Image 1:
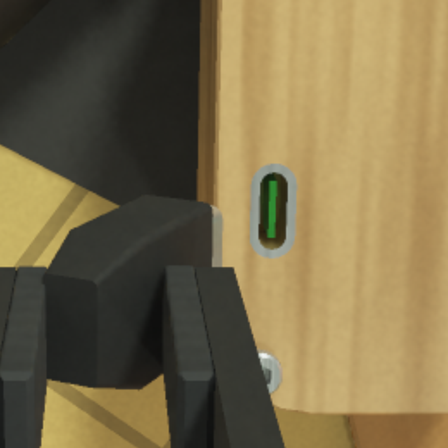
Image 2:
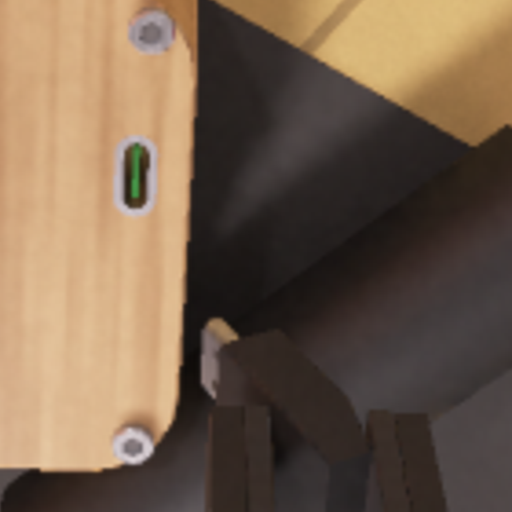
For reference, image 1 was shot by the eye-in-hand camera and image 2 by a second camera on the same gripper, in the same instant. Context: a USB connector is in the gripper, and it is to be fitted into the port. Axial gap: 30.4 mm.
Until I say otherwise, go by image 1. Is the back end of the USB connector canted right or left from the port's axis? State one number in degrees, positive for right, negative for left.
-28

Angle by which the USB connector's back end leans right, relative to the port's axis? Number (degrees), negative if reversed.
-28

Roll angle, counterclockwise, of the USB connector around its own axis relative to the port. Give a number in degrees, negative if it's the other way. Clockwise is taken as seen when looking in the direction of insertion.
0

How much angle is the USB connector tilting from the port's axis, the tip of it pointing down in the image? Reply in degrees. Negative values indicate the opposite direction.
0

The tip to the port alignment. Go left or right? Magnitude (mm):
Right, 9.1 mm

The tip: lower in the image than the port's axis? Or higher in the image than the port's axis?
Higher

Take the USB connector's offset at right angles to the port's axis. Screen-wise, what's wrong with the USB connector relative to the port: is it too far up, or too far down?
It's too far up on the screen.

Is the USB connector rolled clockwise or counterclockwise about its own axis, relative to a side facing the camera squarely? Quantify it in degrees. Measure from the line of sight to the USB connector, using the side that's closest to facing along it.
Clockwise, 35°
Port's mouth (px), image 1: (273, 211)
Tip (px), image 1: (210, 248)
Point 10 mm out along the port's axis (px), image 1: (283, 235)
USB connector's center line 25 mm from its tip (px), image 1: (77, 326)
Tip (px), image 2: (211, 351)
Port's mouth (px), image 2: (135, 176)
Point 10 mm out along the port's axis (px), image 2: (132, 216)
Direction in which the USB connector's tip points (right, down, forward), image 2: [-0.49, -0.38, 0.79]
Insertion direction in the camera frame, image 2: [-0.02, -0.41, 0.91]
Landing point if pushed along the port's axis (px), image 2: (209, 212)
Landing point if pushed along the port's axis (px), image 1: (192, 173)

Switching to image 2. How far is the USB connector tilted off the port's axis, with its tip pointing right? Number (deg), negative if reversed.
-28

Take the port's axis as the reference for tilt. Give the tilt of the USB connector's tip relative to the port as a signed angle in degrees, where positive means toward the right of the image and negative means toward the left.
-28°
